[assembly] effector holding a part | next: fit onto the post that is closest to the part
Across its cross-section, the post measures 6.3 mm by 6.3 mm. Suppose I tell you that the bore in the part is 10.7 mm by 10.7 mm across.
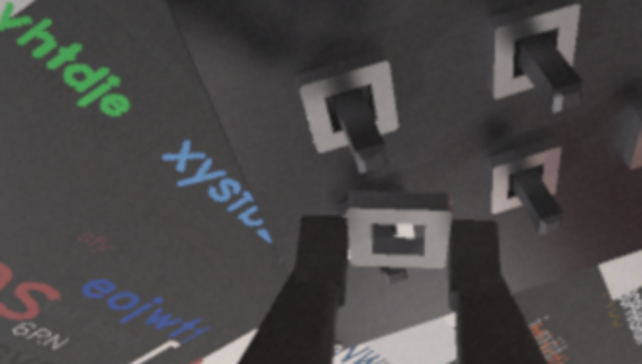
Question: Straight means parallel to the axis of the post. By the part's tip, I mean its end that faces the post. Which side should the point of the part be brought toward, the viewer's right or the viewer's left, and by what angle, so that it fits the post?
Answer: The viewer's left, 19°

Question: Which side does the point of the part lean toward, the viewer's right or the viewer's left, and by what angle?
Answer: The viewer's right, 19°

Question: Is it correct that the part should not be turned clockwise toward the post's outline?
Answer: Yes

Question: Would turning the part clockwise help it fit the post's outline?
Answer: No.

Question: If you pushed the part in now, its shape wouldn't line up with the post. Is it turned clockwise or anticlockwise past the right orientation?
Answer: It's turned clockwise past it.

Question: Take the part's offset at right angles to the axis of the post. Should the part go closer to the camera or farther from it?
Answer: Closer
